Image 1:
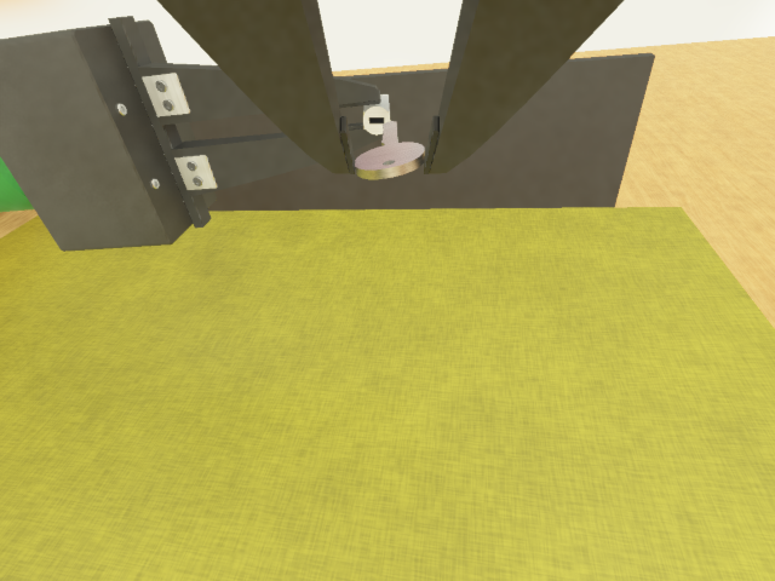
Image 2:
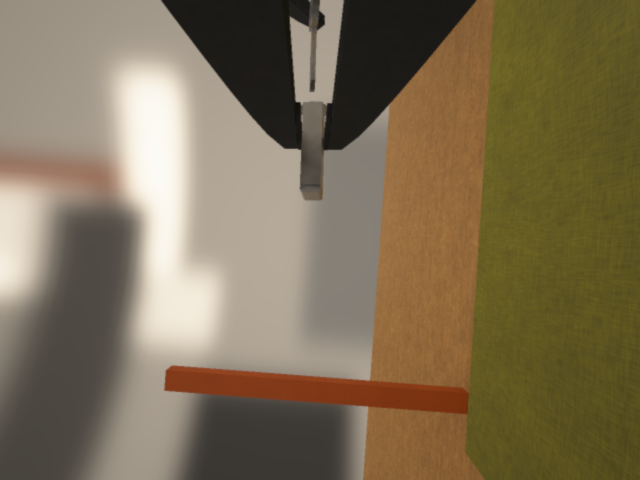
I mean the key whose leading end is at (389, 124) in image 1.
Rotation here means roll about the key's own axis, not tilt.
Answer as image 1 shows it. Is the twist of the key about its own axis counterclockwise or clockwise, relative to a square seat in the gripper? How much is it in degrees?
11 degrees counterclockwise

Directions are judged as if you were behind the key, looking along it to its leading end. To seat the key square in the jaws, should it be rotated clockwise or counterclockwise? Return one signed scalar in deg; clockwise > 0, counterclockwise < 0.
11
